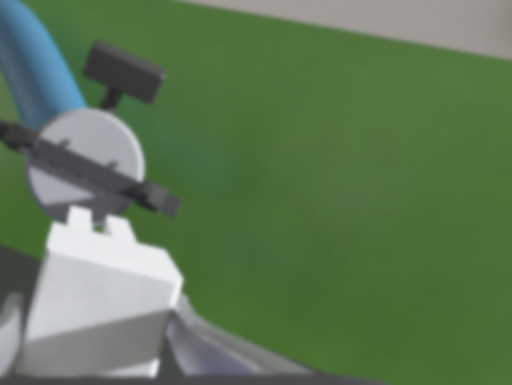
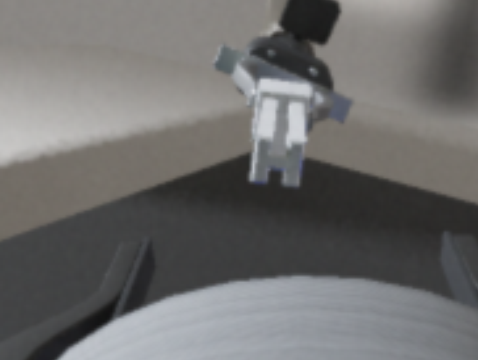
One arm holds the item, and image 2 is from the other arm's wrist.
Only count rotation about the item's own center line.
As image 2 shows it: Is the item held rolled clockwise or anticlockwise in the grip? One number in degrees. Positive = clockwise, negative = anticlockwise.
-15.2

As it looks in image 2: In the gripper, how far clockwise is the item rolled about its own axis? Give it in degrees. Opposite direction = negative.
-15.2
